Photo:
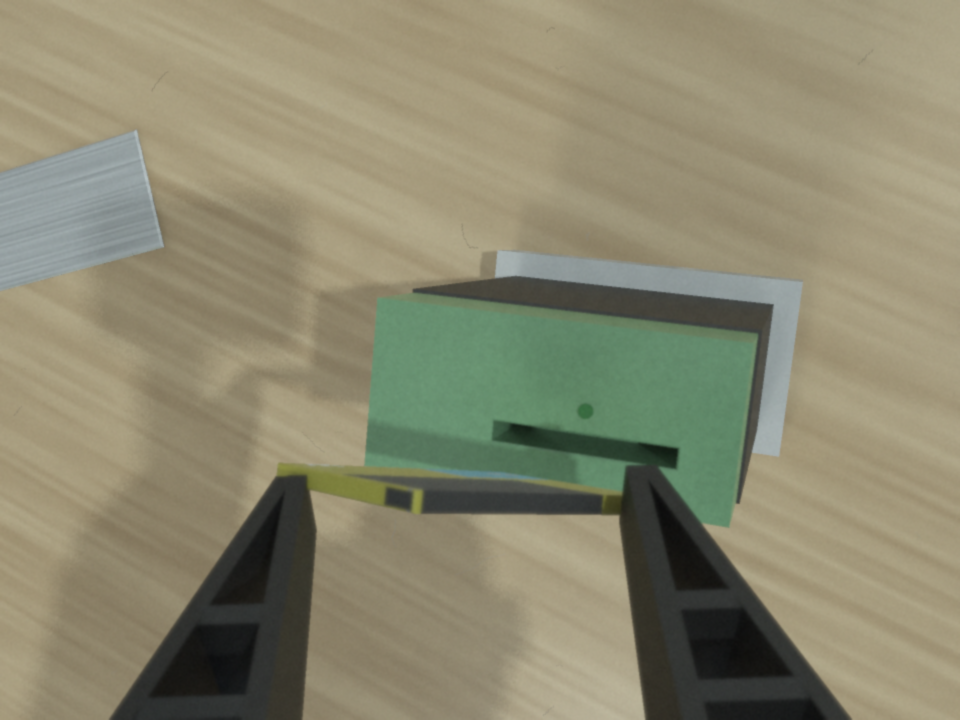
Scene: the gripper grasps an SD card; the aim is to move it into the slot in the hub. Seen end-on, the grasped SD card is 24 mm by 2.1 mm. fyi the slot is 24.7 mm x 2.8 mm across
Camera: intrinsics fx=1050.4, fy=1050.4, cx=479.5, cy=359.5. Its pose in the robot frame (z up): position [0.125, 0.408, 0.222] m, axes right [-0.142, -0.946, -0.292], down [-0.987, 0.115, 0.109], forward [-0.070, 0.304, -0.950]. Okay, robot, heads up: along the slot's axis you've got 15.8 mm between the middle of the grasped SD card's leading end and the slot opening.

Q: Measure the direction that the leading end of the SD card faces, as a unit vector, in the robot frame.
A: [-0.25, -0.50, -0.83]
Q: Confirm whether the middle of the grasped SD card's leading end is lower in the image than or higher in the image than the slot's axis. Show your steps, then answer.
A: Leading end at x=570, y=492, slot at x=582, y=444
Gap along the axis ≈ 15.8 mm
Pushed straight in, it lands at x=595, y=464
Its miss has a component of 19.3 px toward the bottom of the picture
Scale that way ≈ 7.54 px/mm
Offset = 19.3 / 7.54 = 2.6 mm
=> lower
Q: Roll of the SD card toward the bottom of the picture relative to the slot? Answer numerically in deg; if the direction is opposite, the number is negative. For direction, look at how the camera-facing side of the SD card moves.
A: -6
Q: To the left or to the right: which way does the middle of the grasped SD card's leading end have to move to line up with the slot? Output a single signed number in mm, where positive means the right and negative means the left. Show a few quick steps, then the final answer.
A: Leading end at x=570, y=492, slot at x=582, y=444
Gap along the axis ≈ 15.8 mm
Pushed straight in, it lands at x=595, y=464
Its miss has a component of 13.6 px to the right
Scale that way ≈ 7.58 px/mm
Offset = 13.6 / 7.58 = 1.8 mm
=> -1.8
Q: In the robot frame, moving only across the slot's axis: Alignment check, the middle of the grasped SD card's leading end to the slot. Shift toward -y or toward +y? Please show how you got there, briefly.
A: Move to the right ≈ -1.8 mm, along [-0.15, -0.99, 0.00]
Move toward the bottom of the picture ≈ -2.6 mm, along [-0.99, 0.15, 0.00]
y: -1.8 × -0.99 + -2.6 × 0.15 = 1.4 mm
=> +y
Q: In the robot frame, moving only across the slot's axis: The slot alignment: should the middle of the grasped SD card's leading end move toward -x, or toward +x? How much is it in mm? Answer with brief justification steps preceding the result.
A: Move to the right ≈ -1.8 mm, along [-0.15, -0.99, 0.00]
Move toward the bottom of the picture ≈ -2.6 mm, along [-0.99, 0.15, 0.00]
x: -1.8 × -0.15 + -2.6 × -0.99 = 2.8 mm
=> +x, 2.8 mm
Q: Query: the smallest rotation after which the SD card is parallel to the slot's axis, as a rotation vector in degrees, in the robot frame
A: [30, -15, 0]
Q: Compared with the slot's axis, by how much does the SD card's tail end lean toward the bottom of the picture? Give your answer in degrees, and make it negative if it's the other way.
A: -10
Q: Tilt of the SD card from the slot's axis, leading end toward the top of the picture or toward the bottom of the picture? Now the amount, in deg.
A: down, 10°
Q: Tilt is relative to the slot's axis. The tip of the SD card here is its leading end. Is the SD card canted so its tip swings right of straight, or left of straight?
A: Right
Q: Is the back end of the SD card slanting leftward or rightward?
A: It slants leftward.
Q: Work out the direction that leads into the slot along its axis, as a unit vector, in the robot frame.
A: [0.00, 0.00, -1.00]
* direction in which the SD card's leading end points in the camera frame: [0.75, 0.10, 0.65]
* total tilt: 34°
